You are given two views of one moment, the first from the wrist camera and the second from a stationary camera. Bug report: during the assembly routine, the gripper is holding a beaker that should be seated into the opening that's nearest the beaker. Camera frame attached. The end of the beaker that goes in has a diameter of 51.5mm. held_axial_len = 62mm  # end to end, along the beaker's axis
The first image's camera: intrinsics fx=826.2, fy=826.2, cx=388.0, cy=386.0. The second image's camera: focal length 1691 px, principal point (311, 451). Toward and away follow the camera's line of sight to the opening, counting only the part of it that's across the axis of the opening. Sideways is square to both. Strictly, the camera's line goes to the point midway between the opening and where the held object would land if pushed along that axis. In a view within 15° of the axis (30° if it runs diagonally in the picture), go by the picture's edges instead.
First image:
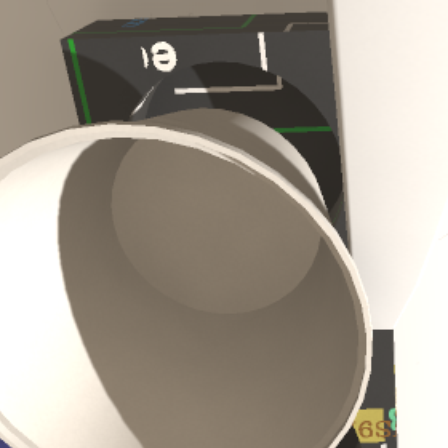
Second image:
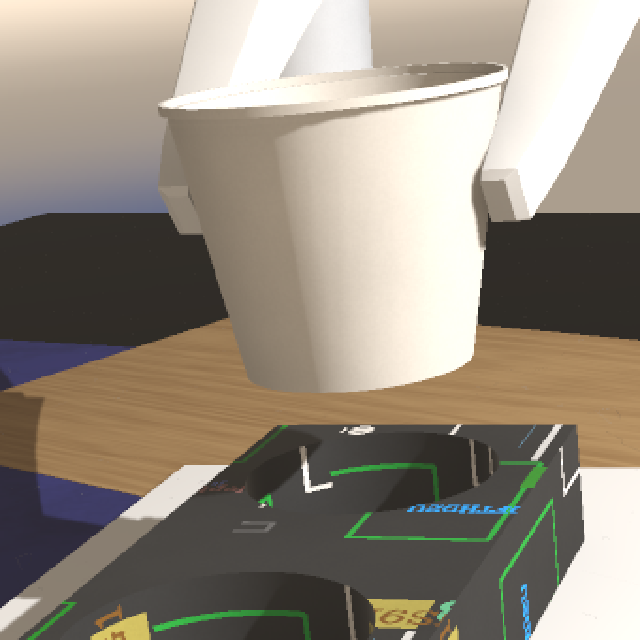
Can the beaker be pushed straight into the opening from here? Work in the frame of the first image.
Yes. It's lined up and straight, so push it straight in.
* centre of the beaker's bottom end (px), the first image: (217, 218)
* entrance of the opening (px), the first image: (233, 179)
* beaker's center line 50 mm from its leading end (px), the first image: (170, 313)
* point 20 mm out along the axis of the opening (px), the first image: (220, 205)
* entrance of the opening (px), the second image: (371, 470)
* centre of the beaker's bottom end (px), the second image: (360, 362)
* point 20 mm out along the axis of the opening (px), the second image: (362, 387)
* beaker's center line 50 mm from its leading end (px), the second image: (337, 139)
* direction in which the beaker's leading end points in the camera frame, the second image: [0.11, 0.95, 0.28]
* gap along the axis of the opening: 26.2 mm
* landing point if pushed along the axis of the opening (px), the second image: (371, 471)
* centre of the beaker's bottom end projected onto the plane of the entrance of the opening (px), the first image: (235, 183)
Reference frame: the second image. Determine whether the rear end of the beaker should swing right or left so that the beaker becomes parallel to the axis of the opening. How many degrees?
0°
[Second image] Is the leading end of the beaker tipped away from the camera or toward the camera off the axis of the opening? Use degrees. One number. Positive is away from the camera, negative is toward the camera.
0
